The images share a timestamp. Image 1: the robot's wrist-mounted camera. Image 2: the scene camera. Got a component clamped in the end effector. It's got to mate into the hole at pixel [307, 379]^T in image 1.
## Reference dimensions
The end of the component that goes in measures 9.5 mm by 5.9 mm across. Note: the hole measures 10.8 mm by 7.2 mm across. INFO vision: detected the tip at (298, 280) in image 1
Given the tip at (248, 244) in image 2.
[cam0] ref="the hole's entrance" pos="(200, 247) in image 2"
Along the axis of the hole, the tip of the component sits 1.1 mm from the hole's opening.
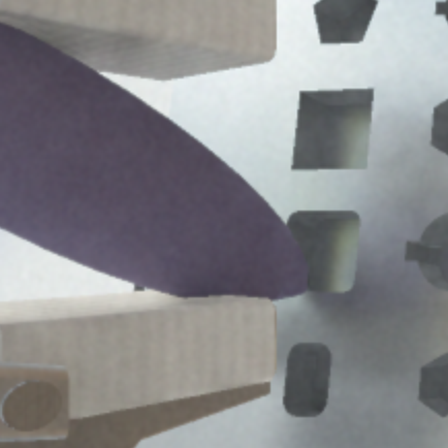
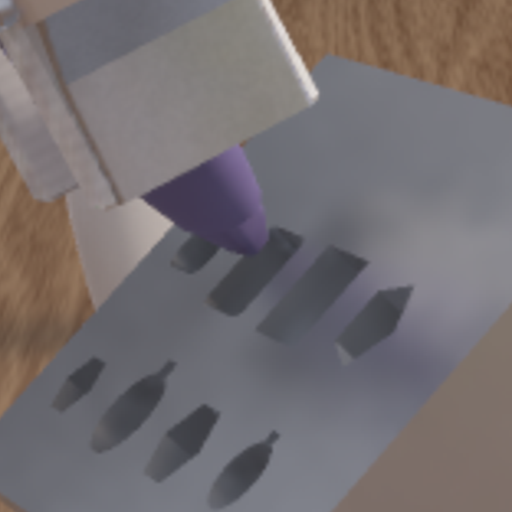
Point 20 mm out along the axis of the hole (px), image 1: (205, 384)
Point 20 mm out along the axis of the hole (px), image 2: (82, 138)
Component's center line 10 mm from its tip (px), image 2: (202, 188)
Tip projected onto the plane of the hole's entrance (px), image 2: (254, 249)
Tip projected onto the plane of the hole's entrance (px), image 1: (302, 280)
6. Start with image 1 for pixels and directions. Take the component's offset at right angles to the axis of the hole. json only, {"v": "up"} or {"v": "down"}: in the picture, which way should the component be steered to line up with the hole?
{"v": "down"}
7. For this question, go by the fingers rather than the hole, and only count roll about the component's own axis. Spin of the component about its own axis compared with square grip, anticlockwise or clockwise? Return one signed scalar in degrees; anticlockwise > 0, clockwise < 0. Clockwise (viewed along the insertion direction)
16
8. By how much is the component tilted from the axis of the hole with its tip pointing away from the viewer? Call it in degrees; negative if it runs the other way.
-5
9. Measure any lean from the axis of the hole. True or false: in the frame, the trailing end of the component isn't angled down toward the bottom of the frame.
True
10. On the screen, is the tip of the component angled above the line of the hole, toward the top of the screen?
No
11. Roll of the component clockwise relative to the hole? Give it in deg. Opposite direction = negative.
-14
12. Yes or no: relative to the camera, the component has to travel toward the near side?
Yes
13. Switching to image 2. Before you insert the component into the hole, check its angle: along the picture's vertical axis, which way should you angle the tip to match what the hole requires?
Up
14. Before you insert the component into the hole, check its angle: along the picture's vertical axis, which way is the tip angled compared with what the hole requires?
Down
